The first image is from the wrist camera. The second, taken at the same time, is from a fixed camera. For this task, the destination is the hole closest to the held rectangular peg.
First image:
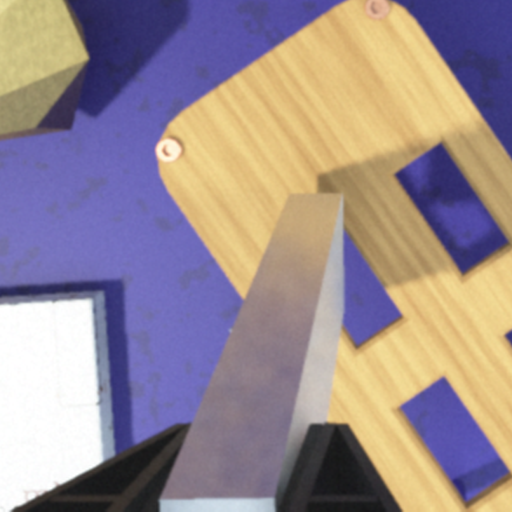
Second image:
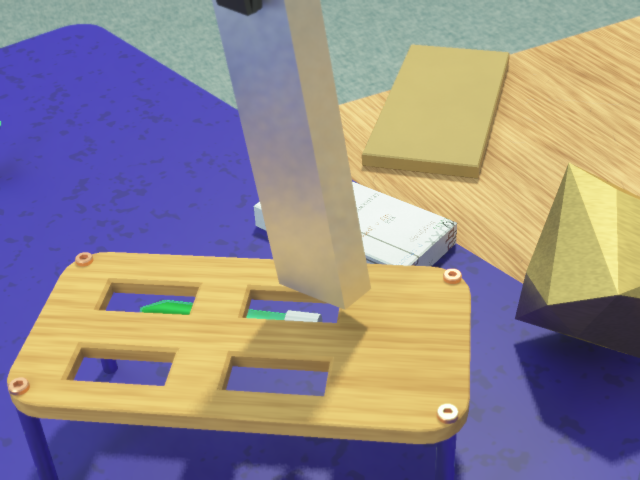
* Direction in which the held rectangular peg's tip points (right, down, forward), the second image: [0.17, 0.84, 0.52]
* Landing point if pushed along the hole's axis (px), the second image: (325, 305)
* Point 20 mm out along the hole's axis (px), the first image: (337, 303)
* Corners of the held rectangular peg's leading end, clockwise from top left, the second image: (279, 283), (305, 264), (371, 288), (345, 309)
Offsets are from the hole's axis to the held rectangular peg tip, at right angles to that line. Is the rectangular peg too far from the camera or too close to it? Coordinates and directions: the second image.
Too close to the camera, by 2 mm.
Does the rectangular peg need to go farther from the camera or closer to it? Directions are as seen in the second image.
Farther from the camera, by 2 mm.
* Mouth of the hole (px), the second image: (292, 303)
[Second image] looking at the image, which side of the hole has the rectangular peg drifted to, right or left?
right
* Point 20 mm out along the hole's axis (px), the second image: (287, 248)
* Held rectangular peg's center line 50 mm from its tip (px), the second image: (291, 127)
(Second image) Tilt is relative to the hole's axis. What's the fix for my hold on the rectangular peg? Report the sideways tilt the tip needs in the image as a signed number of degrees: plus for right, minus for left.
-7°
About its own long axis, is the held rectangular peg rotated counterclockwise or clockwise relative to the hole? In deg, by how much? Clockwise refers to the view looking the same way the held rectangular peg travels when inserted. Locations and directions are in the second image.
Clockwise, 34 degrees
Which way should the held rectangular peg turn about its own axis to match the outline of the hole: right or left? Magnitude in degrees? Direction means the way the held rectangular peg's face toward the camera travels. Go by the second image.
Right, 34 degrees
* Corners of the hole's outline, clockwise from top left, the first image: (285, 248), (333, 215), (404, 318), (355, 351)
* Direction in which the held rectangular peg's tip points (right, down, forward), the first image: [-0.03, -0.17, 0.99]
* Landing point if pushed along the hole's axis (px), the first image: (320, 246)
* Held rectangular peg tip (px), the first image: (316, 252)
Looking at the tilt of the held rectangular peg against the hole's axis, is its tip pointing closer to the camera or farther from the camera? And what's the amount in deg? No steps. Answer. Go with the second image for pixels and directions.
Closer, 6 degrees
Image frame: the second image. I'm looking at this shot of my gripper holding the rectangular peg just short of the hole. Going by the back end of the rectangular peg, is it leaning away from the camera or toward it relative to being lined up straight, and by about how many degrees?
Away from the camera, 6°
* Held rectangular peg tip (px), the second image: (324, 286)
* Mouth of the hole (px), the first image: (344, 283)
